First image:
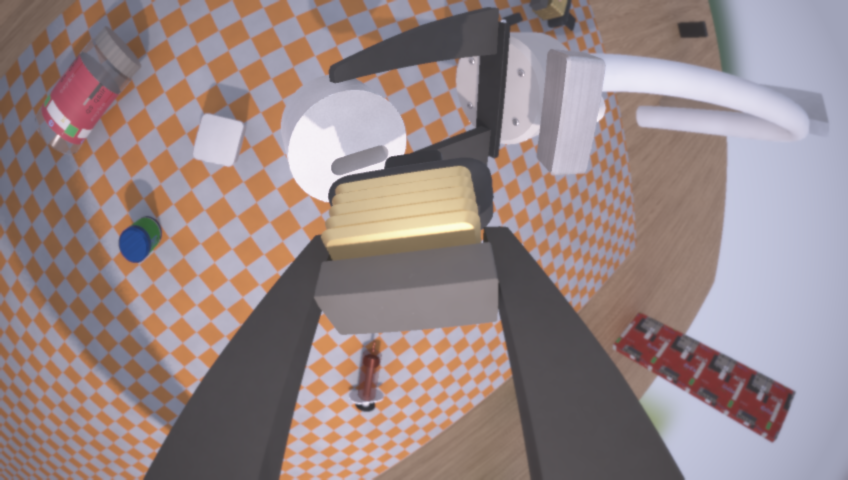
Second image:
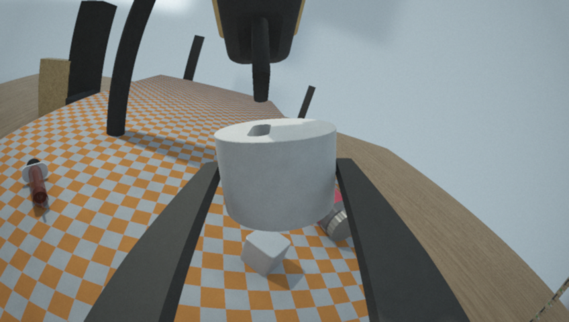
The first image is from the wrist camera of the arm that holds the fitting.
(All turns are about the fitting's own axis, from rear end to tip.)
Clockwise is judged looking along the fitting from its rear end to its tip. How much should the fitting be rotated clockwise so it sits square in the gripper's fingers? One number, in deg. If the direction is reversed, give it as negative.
+7

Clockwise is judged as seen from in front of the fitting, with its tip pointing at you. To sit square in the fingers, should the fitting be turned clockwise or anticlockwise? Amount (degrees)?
7° anticlockwise

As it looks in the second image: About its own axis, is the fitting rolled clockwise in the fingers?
yes

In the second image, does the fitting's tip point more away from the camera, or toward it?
toward
